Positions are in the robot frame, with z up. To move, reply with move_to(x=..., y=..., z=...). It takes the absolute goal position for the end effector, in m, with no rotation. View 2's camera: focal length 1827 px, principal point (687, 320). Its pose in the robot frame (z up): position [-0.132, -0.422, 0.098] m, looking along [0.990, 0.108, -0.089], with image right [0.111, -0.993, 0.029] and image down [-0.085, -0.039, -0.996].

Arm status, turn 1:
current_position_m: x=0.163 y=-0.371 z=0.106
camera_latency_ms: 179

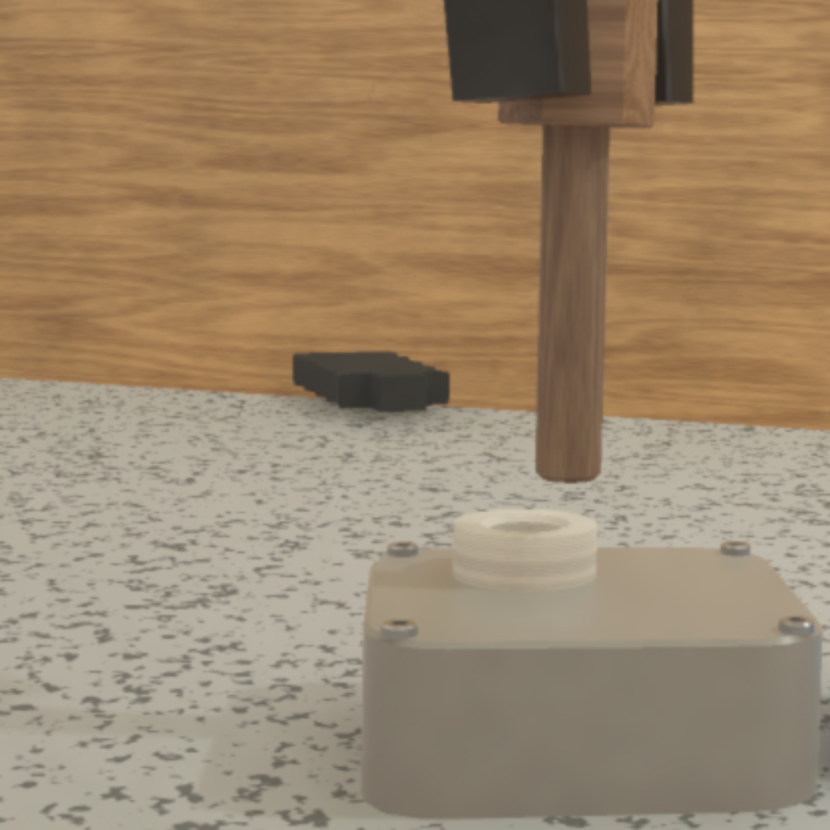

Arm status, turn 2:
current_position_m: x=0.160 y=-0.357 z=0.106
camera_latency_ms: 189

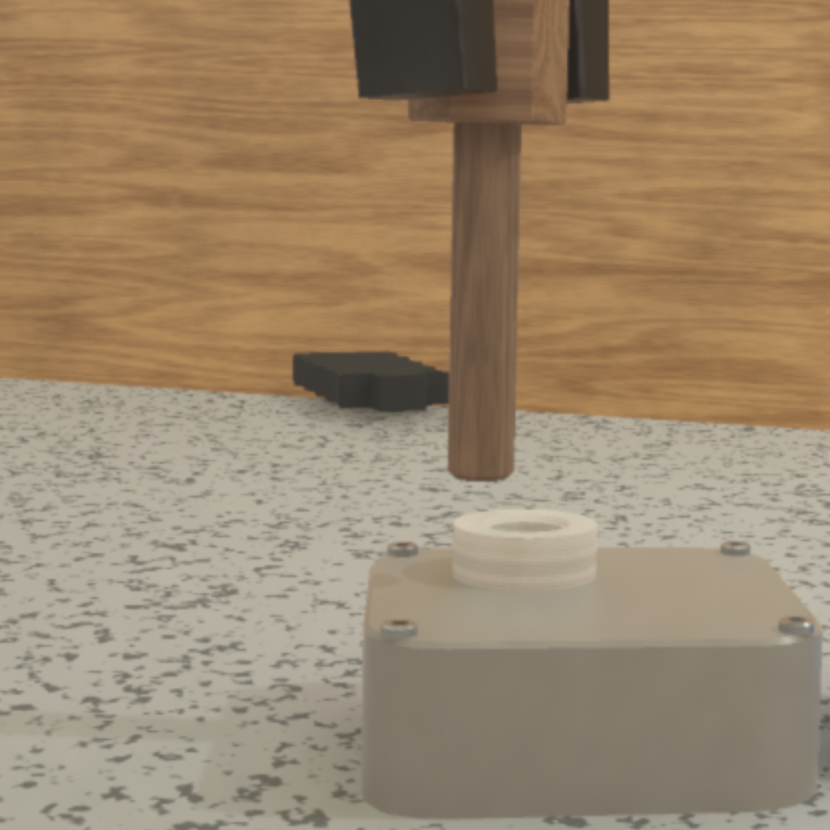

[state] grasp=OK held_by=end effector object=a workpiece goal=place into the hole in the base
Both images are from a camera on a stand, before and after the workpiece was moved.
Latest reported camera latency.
189 ms

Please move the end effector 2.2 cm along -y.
move_to(x=0.160, y=-0.379, z=0.106)

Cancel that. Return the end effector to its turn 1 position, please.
move_to(x=0.163, y=-0.371, z=0.106)
